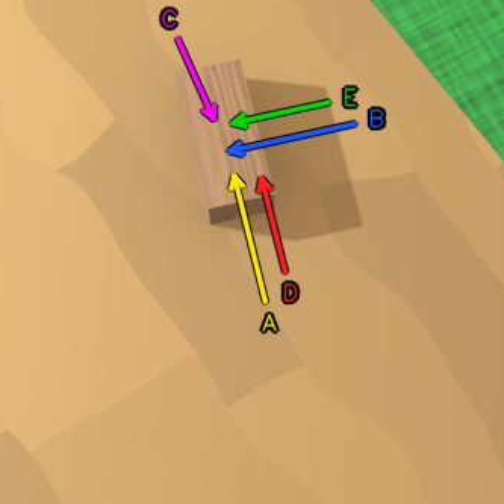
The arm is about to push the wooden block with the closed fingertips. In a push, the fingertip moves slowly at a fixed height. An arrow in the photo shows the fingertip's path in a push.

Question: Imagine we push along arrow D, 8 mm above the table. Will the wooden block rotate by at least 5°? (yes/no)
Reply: yes
